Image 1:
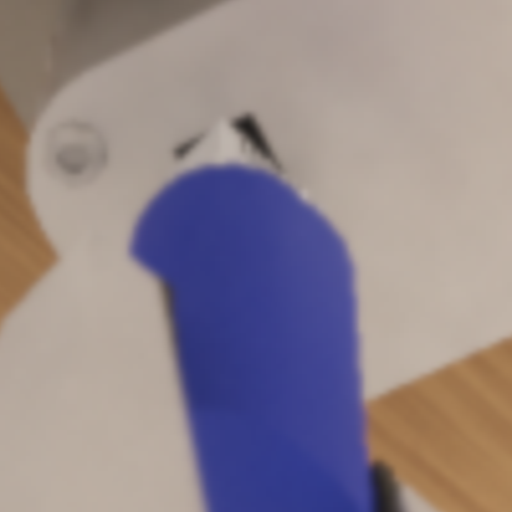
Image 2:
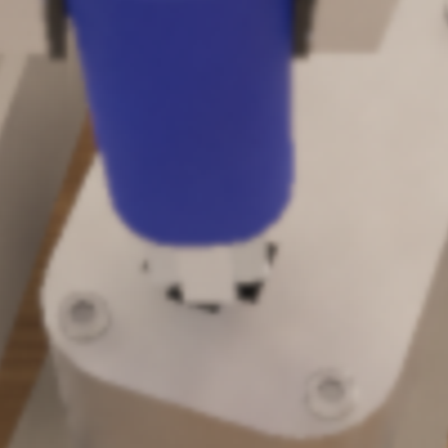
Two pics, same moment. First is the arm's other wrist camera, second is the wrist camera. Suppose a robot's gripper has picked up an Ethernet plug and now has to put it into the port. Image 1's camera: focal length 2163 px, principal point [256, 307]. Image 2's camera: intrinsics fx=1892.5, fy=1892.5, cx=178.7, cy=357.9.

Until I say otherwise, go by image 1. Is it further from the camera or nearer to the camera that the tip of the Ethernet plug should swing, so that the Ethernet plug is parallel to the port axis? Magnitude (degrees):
nearer, 1°

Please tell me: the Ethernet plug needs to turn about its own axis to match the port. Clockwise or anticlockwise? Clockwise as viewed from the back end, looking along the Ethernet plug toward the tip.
clockwise

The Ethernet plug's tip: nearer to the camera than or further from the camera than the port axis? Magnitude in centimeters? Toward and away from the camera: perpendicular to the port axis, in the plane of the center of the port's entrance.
nearer, 0.02 cm

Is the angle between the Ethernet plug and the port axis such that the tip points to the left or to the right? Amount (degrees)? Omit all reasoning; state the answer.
right, 2°
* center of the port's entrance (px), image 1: [245, 193]
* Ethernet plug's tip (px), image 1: [246, 193]
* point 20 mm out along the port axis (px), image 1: [250, 294]
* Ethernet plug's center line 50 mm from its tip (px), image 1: [230, 492]
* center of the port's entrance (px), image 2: [210, 257]
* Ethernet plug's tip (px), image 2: [209, 253]
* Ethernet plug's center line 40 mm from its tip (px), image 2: [183, 31]
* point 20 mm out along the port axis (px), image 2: [206, 154]
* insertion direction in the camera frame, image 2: [0.03, 0.41, 0.91]
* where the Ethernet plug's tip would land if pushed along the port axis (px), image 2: [209, 255]
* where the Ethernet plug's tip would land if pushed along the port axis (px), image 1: [246, 191]
